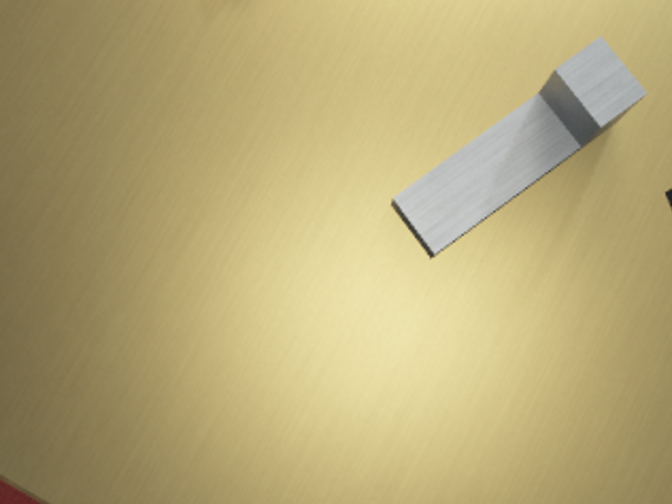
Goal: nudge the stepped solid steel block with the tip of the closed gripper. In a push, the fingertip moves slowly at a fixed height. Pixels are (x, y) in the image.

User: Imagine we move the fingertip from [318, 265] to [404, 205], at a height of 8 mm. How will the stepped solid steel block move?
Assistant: It slides along with almost no turn.
